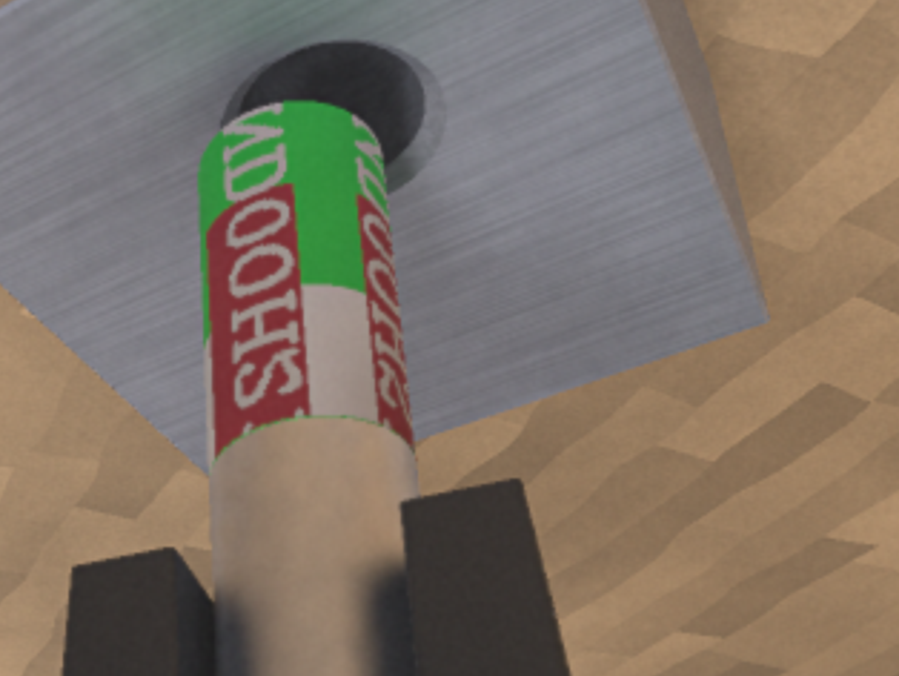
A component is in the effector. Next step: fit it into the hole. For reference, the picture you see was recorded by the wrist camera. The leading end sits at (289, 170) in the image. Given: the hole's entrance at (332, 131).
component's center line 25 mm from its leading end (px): (304, 373)
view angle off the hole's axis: 45 degrees
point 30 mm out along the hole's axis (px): (353, 372)
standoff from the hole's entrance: 5 mm
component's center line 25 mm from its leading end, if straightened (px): (303, 373)
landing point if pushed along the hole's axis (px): (286, 132)
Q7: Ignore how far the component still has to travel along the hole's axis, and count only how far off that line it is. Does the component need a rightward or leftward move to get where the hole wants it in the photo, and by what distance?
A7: Rightward, 5 mm
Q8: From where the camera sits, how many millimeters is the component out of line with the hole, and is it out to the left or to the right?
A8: 5 mm, to the left
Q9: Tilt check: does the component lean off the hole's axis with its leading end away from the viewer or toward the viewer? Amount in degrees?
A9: 0 degrees
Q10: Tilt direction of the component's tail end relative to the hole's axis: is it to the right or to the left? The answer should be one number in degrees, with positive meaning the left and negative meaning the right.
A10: 0
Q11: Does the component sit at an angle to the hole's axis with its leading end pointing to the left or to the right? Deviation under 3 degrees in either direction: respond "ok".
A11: ok
